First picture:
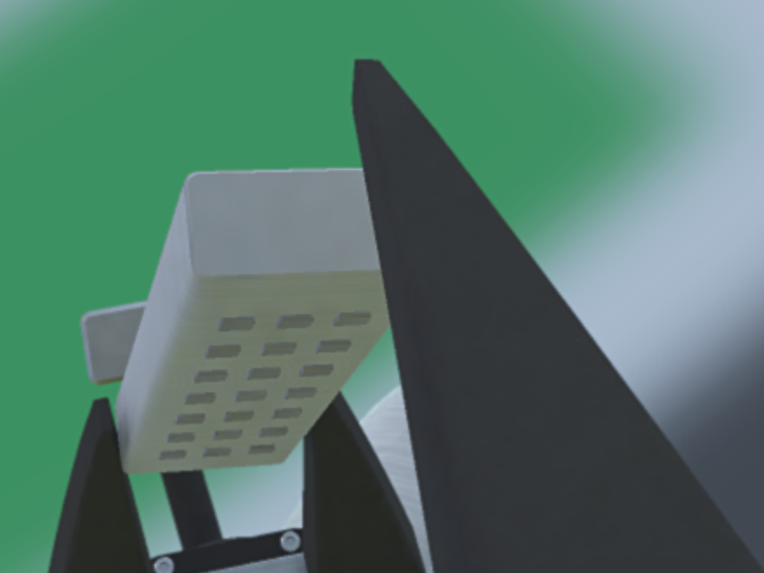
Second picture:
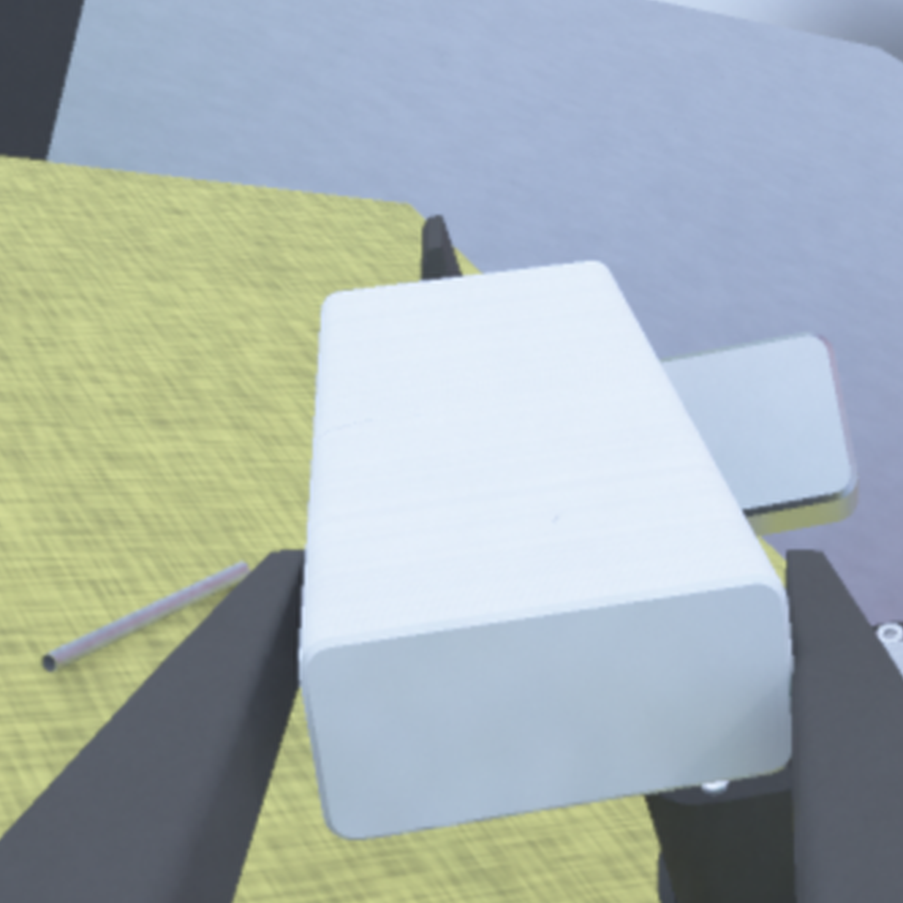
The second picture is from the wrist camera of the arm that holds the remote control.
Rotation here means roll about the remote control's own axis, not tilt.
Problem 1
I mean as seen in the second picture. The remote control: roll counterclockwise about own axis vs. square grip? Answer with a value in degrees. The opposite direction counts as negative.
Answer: +5

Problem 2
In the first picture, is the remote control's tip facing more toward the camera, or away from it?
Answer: toward

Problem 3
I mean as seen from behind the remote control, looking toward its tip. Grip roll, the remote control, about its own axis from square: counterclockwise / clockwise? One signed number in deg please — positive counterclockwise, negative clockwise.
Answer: +5
